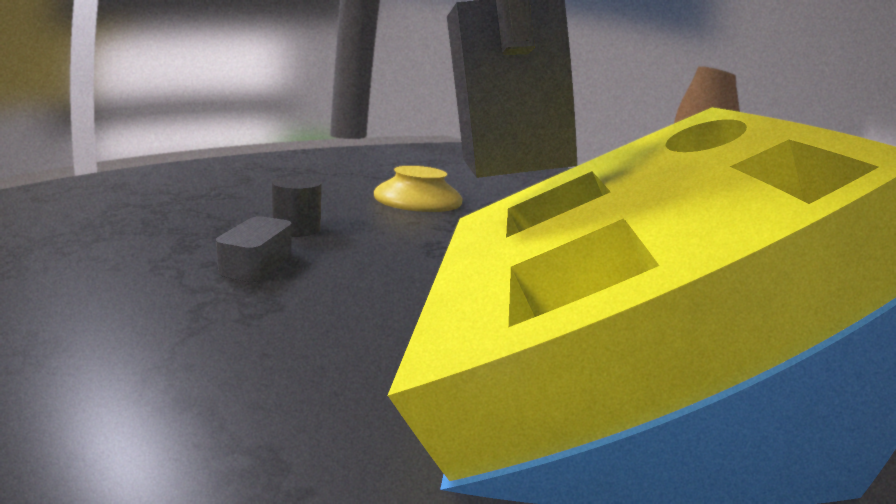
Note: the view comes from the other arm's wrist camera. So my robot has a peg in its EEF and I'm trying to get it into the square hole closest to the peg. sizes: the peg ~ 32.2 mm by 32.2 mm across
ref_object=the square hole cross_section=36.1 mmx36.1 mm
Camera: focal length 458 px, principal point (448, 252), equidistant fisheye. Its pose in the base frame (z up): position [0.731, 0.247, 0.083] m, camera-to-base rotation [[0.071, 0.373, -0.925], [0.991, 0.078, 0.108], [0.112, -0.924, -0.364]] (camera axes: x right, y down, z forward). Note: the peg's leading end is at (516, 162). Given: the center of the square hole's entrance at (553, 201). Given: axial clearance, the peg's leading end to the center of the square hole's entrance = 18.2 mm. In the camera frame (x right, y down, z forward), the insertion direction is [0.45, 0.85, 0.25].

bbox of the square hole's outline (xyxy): [505, 170, 611, 237]
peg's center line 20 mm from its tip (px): (511, 103)
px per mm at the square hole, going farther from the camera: 0.7
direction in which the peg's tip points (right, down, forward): [0.12, 0.92, 0.38]
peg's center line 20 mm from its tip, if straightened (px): (489, 108)
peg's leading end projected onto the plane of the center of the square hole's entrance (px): (538, 209)

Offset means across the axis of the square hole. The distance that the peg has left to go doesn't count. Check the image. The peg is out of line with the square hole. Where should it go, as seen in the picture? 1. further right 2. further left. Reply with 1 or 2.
1

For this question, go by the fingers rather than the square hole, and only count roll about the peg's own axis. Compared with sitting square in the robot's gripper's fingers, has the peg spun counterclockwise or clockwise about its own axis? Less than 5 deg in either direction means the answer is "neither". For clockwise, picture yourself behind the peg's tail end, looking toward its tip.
neither

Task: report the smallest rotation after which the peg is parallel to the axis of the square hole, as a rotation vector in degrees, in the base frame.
[20, -7, -1]

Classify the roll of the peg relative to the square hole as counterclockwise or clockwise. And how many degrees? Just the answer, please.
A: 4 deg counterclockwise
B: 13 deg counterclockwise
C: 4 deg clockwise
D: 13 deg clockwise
B

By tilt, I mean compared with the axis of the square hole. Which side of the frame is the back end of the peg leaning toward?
Right

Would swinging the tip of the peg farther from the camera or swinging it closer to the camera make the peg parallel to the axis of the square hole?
closer

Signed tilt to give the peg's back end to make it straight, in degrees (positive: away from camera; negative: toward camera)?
+4°
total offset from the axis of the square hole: 6 mm
